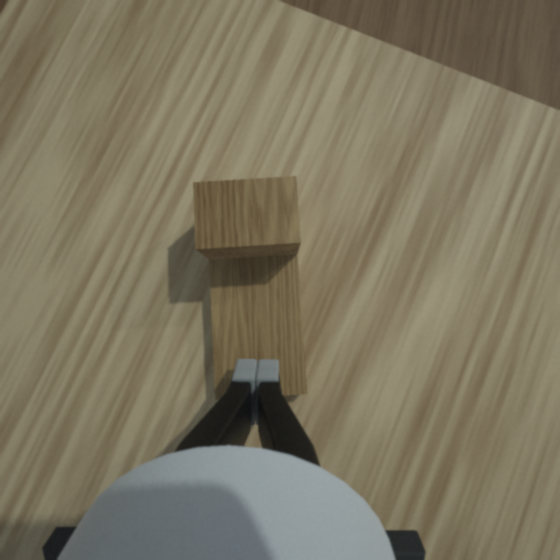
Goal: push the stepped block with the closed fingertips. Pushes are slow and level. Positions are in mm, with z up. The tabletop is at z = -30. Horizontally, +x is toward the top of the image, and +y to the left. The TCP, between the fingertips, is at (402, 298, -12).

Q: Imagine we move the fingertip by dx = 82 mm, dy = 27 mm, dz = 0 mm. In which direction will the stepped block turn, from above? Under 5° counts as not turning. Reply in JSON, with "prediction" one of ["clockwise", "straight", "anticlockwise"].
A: {"prediction": "clockwise"}

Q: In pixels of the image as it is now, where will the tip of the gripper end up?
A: (205, 216)
